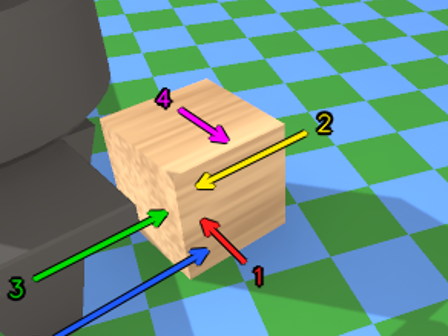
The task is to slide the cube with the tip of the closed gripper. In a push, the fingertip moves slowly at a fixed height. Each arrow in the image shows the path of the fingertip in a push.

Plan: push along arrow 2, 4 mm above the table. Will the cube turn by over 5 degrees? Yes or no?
Yes
